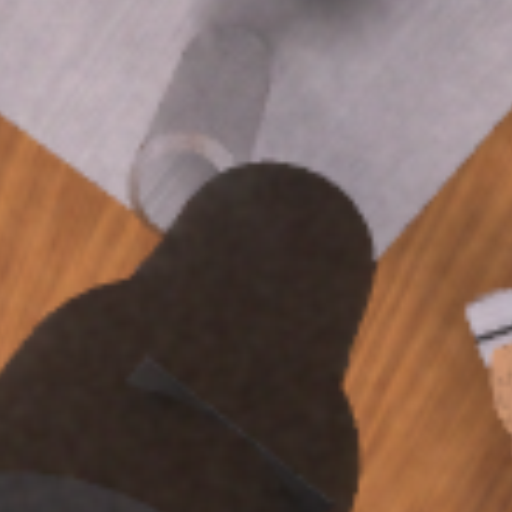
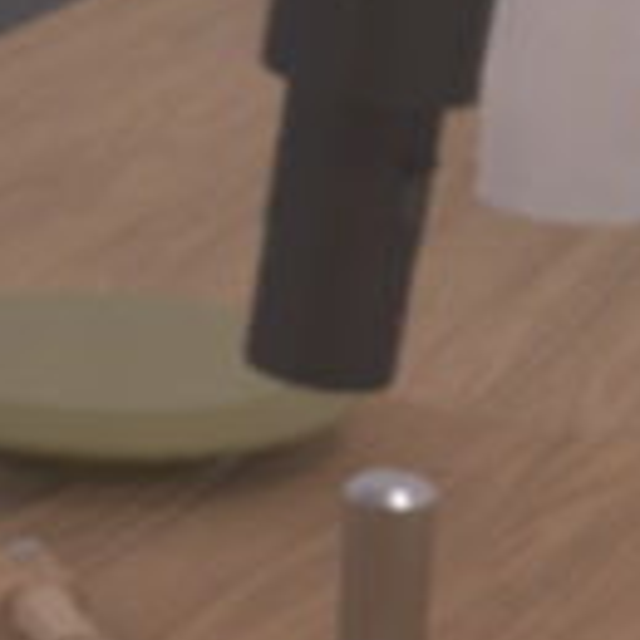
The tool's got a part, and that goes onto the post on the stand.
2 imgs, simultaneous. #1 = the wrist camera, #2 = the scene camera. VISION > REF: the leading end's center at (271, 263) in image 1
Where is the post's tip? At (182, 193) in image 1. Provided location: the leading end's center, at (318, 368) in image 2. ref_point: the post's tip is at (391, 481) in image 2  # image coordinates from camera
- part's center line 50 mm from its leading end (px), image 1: (176, 446)
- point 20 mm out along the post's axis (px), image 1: (163, 248)
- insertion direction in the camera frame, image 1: [0.18, -0.54, 0.82]
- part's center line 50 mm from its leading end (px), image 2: (368, 84)
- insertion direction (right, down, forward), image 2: [-0.09, 0.93, 0.35]
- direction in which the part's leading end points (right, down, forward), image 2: [-0.20, 0.92, 0.35]
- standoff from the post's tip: 18.6 mm
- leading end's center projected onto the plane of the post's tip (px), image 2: (313, 472)
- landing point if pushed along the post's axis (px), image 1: (281, 210)
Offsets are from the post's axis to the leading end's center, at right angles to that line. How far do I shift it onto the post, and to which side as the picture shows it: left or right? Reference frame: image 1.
13.7 mm to the left
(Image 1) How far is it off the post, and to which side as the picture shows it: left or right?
13.7 mm to the right
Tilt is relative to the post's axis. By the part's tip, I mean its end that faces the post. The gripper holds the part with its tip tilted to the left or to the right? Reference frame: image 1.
The tip is tilted to the right.
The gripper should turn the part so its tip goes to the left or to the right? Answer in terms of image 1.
So the tip goes to the left.
